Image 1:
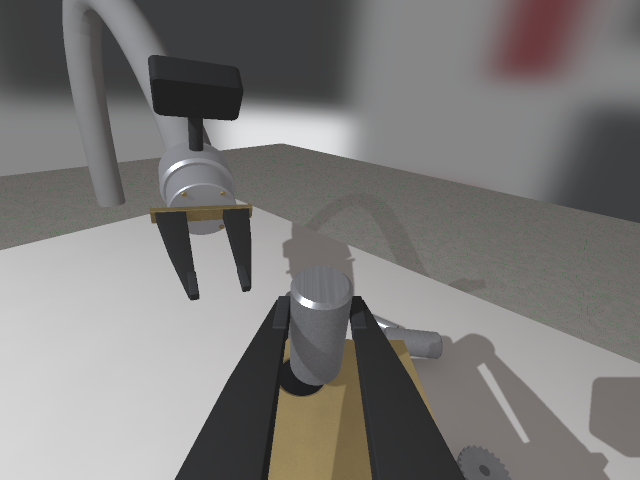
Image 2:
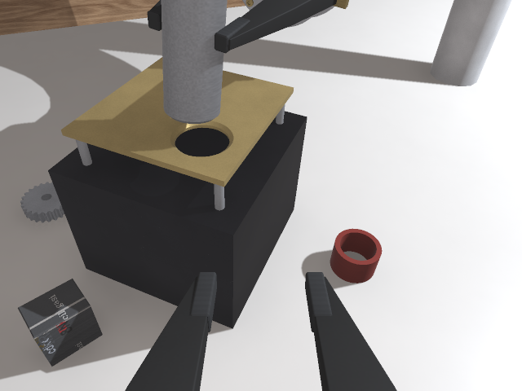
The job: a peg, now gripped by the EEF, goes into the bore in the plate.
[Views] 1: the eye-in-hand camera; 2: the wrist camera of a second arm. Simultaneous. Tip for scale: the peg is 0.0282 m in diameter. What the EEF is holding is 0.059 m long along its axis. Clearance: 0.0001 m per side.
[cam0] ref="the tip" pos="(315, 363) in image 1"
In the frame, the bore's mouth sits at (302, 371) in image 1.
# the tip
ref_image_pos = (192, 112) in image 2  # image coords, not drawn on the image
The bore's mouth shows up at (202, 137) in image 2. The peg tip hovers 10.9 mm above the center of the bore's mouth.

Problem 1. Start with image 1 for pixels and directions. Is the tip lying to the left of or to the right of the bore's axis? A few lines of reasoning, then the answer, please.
Tip at (315, 363), bore at (302, 371)
Gap along the axis ≈ 10.9 mm
Pushed straight in, it lands at (314, 376)
Its miss has a component of 12.5 px right
Scale that way ≈ 1.74 px/mm
Offset = 12.5 / 1.74 = 7.2 mm
So: right

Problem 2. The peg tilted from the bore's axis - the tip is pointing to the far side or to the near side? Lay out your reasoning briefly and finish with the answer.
If it were straight, the peg would be seen about 42° from end-on
It's seen about 34° from end-on
Its tail end leans 42 - 34 = 8° to the near side, so its tip points to the far side
So: far side

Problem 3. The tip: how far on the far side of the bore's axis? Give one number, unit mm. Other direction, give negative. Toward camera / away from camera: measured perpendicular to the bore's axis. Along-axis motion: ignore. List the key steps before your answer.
Image 1: tip at (315, 363), bore at (302, 371)
Image 2: tip at (192, 112), bore at (202, 137)
Let g be the gap along the axis, d the offset away from image 1's camera, and s the offset to the right in image 1
s ≈ 7.2 mm
In image 1 it looks 4.7 mm out along the axis: 0.64 g + 0.77 d - 0.02 s = 4.7
In image 2 it looks 12.6 mm out along the axis: 0.82 g - 0.47 d + 0.33 s = 12.6
Solving: g = 10.9 mm, d = -2.8 mm
So: -2.8
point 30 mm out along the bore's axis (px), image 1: (304, 332)
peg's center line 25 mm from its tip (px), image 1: (318, 333)
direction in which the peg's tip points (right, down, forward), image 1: [-0.06, 0.82, 0.56]
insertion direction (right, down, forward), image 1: [-0.07, 0.89, 0.45]
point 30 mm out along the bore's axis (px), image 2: (199, 84)
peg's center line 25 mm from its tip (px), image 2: (193, 64)
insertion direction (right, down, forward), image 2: [-0.05, 0.73, 0.68]
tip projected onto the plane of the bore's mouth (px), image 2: (193, 130)

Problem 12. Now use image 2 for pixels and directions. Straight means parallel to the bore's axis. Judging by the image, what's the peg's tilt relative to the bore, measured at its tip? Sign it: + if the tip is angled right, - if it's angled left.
-5°

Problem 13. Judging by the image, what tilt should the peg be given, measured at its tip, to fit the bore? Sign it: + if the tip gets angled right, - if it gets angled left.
5°
